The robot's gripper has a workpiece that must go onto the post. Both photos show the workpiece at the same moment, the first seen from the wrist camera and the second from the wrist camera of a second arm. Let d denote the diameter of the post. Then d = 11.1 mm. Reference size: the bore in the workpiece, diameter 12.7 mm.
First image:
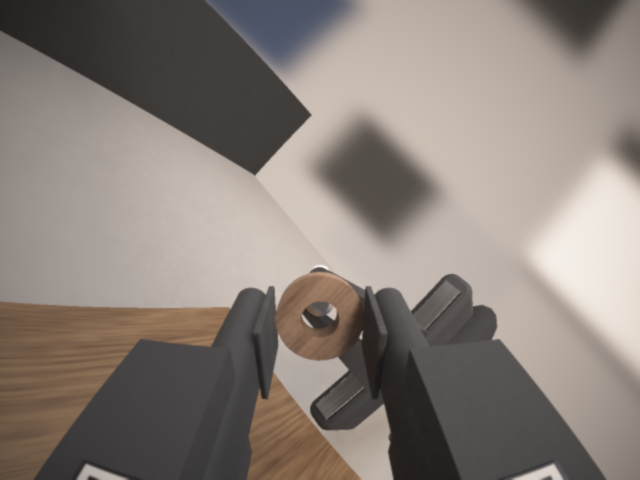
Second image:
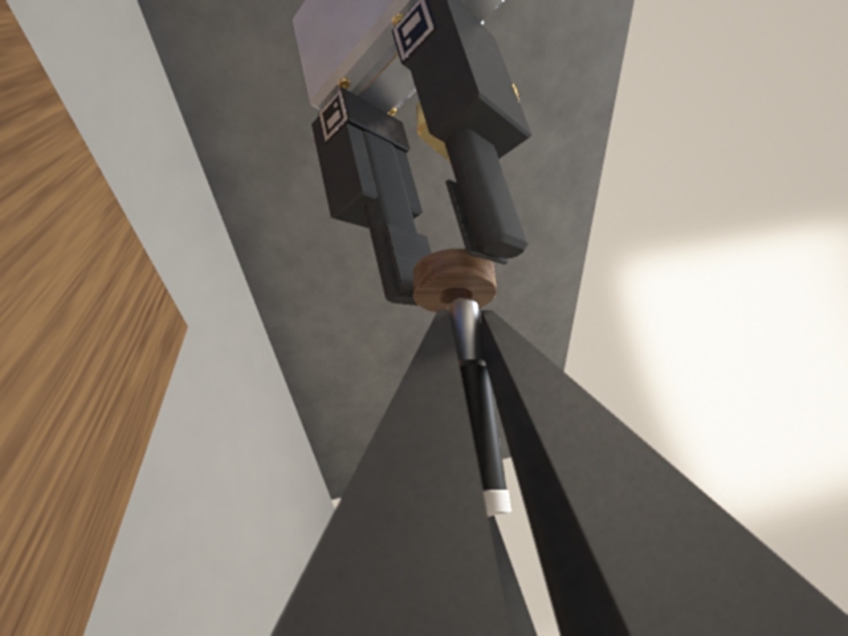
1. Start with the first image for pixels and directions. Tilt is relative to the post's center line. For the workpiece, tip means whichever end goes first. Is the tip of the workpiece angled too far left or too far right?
Too far left

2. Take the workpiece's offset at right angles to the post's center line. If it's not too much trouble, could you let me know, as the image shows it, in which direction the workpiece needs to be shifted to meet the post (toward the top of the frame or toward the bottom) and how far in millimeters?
Toward the top of the frame, 3 mm

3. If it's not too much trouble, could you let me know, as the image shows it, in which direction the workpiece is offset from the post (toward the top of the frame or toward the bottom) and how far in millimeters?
Toward the bottom of the frame, 3 mm

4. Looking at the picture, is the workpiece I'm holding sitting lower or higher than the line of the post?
lower
